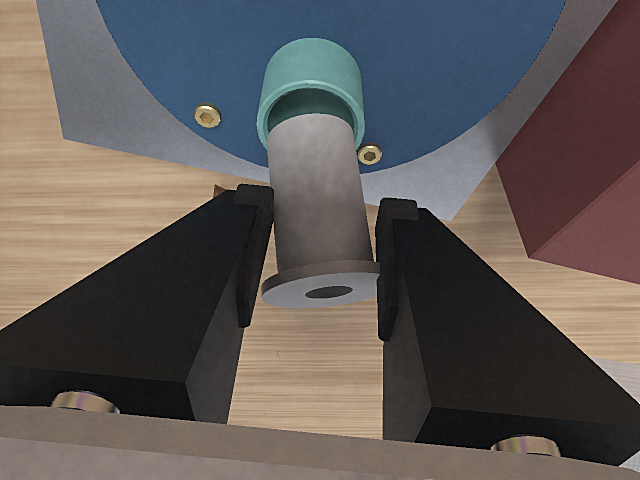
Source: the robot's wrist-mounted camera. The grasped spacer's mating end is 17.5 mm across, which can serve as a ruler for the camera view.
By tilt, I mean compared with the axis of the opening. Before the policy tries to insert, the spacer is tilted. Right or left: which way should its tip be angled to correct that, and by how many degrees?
Right, 8 degrees
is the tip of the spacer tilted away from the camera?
no
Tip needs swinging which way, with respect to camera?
Away from the camera.
